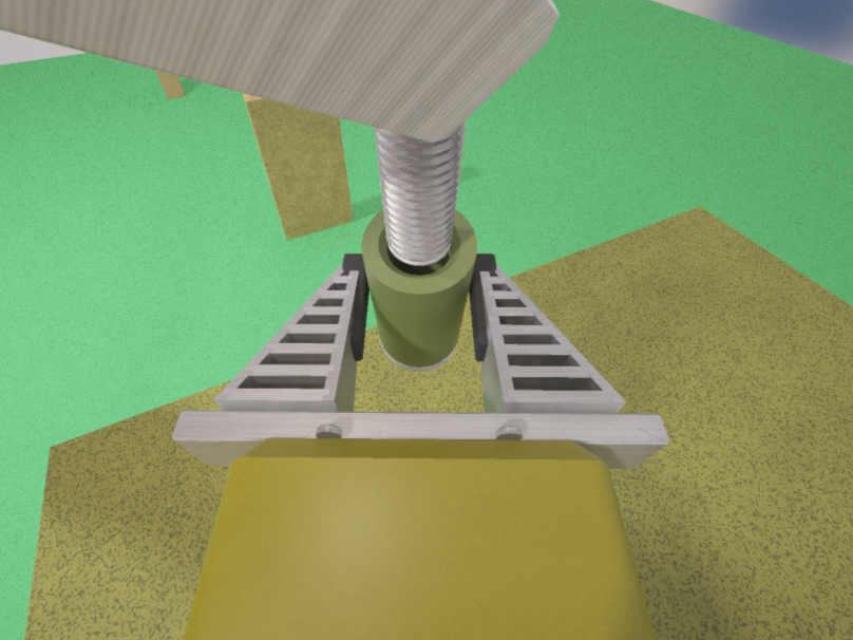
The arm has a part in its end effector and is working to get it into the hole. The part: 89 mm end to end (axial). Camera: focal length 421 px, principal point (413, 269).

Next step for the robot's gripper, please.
It's lined up and straight, so guide it straight in.
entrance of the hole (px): (419, 242)
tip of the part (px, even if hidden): (419, 239)
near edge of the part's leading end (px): (419, 265)
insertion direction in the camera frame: [0.01, 0.52, 0.86]
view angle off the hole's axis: 34.8°
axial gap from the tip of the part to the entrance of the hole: 1.3 mm
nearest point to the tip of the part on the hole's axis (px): (419, 239)
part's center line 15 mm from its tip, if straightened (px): (419, 198)
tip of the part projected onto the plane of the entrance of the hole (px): (419, 242)
